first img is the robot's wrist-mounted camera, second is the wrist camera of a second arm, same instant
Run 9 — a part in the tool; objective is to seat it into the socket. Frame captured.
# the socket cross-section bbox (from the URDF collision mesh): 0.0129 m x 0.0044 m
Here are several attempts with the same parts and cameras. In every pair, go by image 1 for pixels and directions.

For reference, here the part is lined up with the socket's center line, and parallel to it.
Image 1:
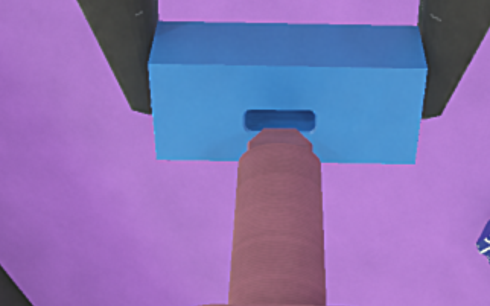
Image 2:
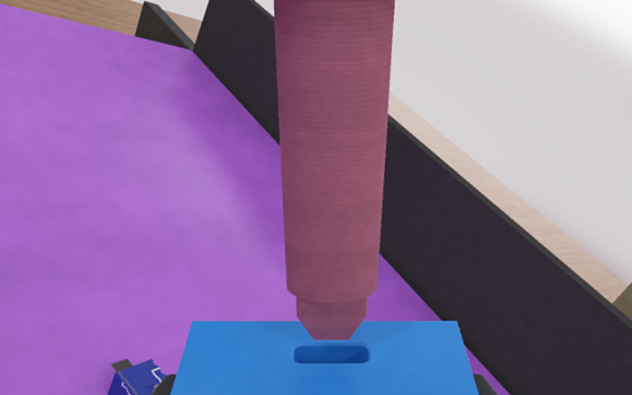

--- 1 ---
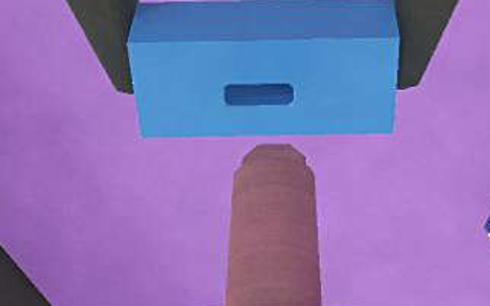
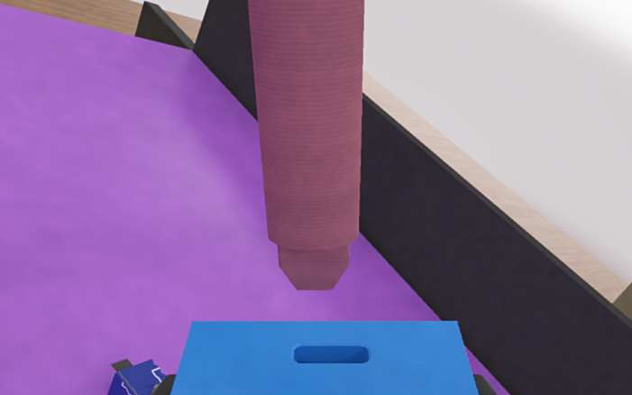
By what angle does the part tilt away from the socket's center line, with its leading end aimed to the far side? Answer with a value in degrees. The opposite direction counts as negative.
+2

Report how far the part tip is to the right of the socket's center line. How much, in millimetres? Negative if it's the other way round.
+3.1

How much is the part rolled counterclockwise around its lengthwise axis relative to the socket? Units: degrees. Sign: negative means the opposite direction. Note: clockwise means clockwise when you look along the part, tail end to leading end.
0

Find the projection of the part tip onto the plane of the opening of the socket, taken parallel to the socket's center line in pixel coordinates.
(274, 117)

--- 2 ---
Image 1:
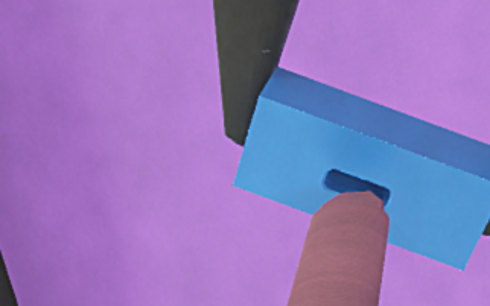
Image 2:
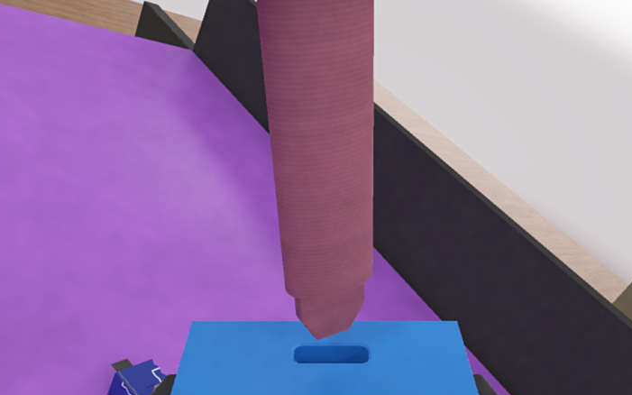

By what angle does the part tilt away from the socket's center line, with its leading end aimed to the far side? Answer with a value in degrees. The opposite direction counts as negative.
0

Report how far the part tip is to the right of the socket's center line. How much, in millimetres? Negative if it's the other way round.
0.0

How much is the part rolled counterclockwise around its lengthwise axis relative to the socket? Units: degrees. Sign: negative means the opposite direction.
+26

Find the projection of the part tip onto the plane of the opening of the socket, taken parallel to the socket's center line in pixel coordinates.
(359, 182)

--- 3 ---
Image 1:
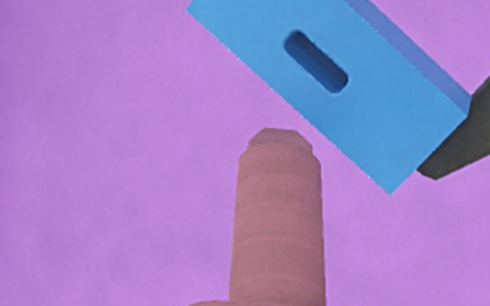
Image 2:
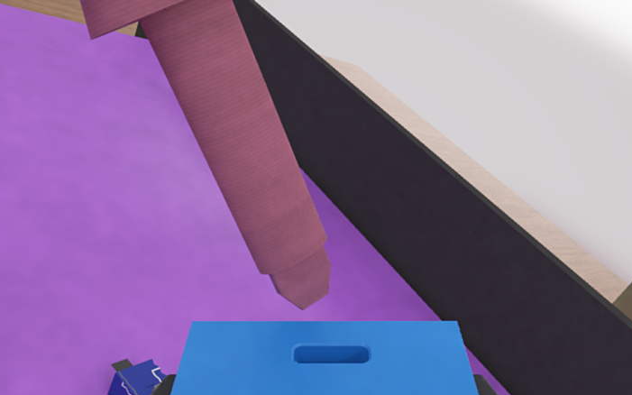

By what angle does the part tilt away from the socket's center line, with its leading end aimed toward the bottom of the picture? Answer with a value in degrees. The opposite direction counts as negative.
-17

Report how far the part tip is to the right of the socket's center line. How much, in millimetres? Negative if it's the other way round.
-6.1

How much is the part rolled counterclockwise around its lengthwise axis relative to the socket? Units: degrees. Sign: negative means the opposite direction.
+32

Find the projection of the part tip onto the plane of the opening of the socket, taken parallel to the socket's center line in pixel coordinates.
(281, 131)

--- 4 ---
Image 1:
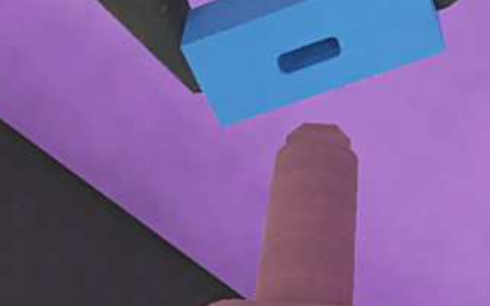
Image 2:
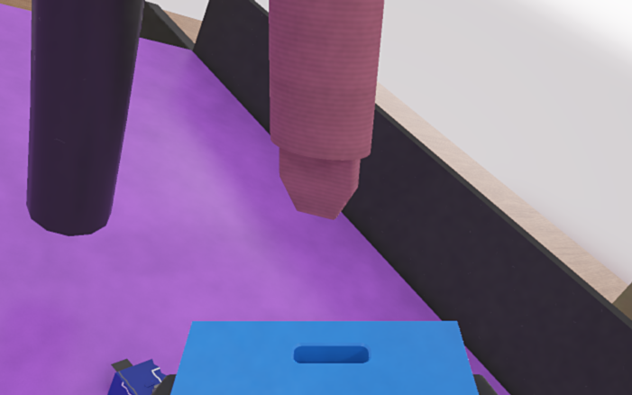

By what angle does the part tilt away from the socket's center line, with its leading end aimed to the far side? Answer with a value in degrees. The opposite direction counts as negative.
0

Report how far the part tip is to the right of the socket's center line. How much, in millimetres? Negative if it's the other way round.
+2.3

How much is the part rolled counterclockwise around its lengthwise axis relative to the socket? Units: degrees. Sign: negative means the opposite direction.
-23

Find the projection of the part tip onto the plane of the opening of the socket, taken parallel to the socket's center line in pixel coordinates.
(320, 55)

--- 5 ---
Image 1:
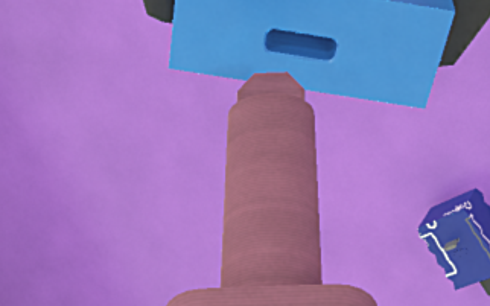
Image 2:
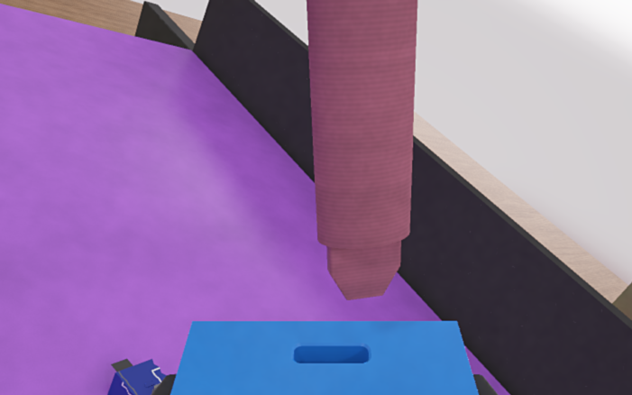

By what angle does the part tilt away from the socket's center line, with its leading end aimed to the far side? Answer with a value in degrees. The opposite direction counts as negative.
-7

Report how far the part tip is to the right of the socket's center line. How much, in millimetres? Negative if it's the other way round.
-5.2

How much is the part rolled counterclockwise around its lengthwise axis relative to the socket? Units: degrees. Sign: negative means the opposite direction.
+12

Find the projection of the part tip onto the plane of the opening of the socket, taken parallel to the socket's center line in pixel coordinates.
(272, 42)
